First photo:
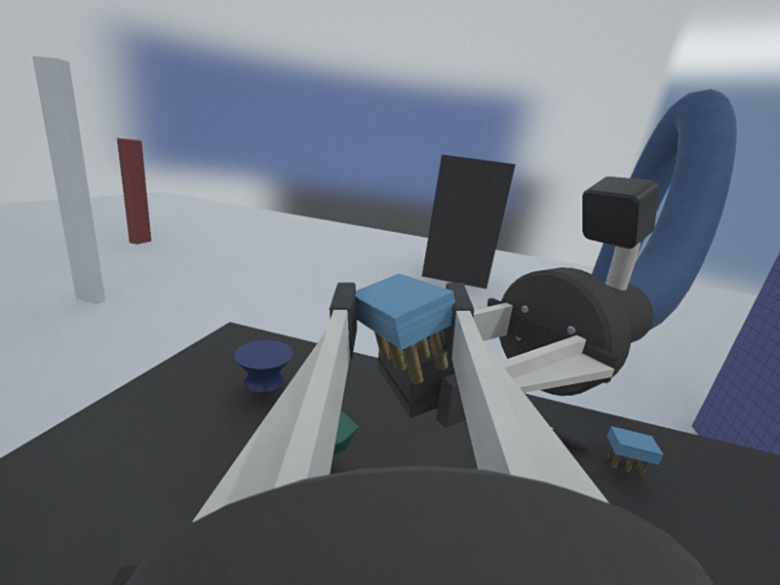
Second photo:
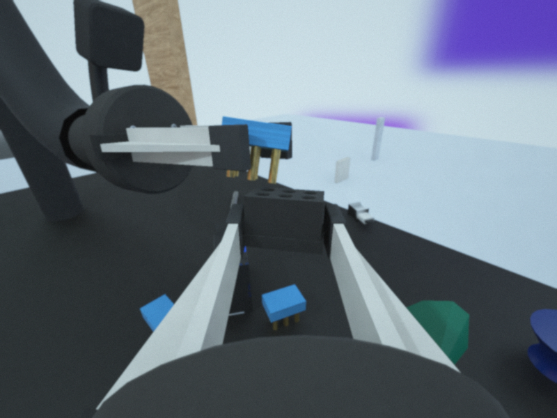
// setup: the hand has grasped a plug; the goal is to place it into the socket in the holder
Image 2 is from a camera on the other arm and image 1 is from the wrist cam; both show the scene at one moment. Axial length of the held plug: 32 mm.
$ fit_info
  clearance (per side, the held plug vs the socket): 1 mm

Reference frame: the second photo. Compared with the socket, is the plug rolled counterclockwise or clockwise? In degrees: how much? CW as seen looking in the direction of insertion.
Counterclockwise, 9°

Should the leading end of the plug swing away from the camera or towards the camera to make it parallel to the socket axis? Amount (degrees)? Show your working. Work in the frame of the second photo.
If it were straight, the plug would be seen about 81° from end-on
It's seen about 85° from end-on
Its rear end leans 85 - 81 = 4° away from the camera, so its leading end points towards the camera
So: Away, 4°

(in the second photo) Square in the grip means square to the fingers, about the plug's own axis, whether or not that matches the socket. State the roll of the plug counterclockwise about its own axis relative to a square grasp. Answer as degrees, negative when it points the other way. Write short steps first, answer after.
Across its leading end, its midline runs from [229, 175] to [274, 182]
Square in the fingers, that would run from [235, 175] to [271, 182]
So it's rolled about 31° counterclockwise
So: 31

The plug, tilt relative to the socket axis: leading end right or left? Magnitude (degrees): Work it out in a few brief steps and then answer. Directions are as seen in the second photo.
Leading end at [252, 179]
30 mm back along its center line: [258, 127]
If it were straight, that would be at [252, 126]
The difference has a component of 6.1 px right
At about 1.76 px/mm, that's 6.1 / 1.76 = 3.5 mm
Its rear end leans asin(3.5 / 30) = 7° that way, so its leading end points left
So: Left, 7°

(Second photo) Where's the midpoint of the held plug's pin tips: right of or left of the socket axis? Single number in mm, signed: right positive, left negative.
-19.8

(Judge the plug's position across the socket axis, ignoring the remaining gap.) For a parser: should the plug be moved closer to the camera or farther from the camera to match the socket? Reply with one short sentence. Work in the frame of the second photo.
It should be moved closer to the camera.

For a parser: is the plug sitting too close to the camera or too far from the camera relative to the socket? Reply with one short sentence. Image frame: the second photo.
It is too far from the camera.
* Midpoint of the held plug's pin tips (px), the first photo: [412, 361]
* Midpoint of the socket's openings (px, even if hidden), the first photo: [417, 337]
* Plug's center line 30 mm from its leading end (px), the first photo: [397, 295]
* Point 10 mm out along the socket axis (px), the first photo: [416, 319]
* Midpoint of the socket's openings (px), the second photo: [287, 193]
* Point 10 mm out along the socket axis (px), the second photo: [287, 175]
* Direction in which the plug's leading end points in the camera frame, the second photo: [-0.14, 0.97, 0.18]
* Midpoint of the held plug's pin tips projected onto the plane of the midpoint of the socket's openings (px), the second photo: [252, 186]
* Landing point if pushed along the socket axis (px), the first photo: [413, 370]

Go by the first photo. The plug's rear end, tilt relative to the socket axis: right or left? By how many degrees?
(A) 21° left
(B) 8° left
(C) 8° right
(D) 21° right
B

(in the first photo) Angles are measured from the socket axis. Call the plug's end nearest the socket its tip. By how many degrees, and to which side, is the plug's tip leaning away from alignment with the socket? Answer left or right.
8 degrees, right

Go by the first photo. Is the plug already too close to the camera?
Yes

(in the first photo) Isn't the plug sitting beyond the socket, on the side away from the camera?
No

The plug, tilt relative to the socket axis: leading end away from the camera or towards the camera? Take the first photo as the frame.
Towards

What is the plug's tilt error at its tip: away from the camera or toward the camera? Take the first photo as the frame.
The tip is off by 3° toward the camera.
